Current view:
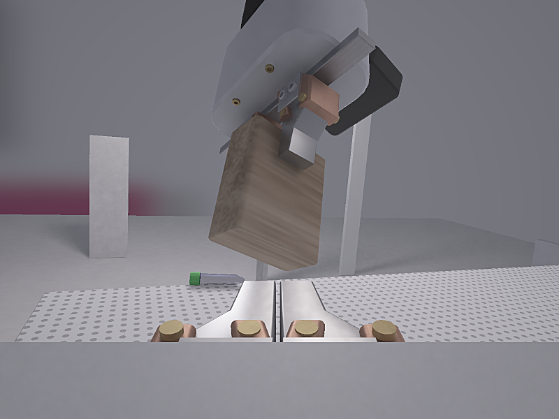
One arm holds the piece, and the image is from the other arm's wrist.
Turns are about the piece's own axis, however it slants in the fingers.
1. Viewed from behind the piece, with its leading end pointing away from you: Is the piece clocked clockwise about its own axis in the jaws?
no
